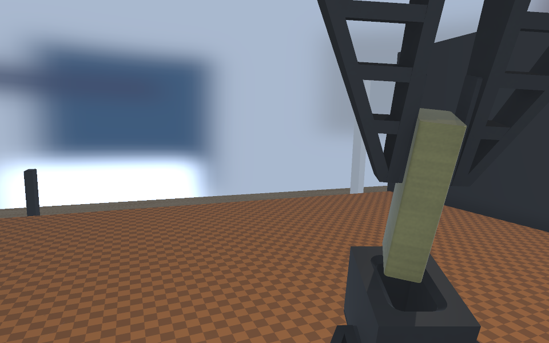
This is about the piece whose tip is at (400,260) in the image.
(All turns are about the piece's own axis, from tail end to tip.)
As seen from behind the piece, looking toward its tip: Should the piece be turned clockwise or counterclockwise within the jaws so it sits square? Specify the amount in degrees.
counterclockwise, 15 degrees
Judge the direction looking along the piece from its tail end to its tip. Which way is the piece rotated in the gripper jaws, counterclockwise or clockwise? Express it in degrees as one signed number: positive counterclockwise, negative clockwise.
-15
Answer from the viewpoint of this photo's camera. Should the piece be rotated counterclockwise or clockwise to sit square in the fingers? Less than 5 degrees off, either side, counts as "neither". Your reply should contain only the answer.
counterclockwise
